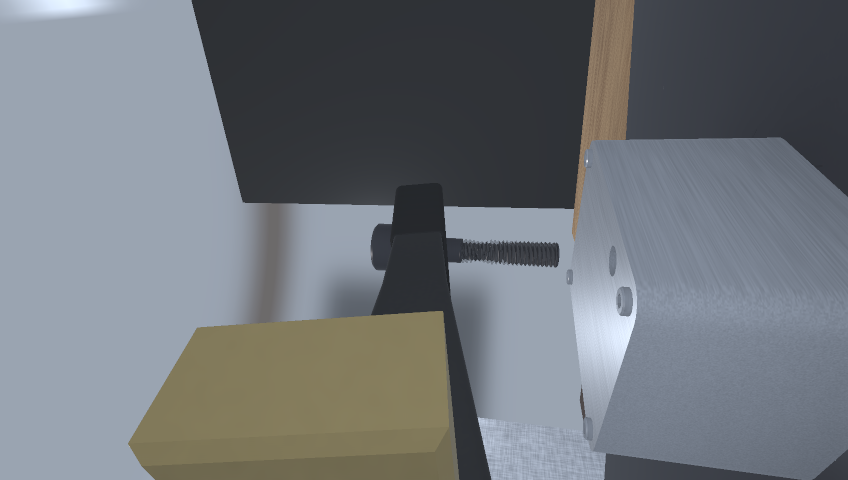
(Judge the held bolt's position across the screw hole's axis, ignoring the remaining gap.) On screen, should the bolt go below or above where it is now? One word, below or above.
below
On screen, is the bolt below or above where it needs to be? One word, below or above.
above
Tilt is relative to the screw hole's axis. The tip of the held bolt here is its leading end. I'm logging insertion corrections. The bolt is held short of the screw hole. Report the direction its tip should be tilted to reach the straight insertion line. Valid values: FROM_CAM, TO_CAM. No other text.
TO_CAM
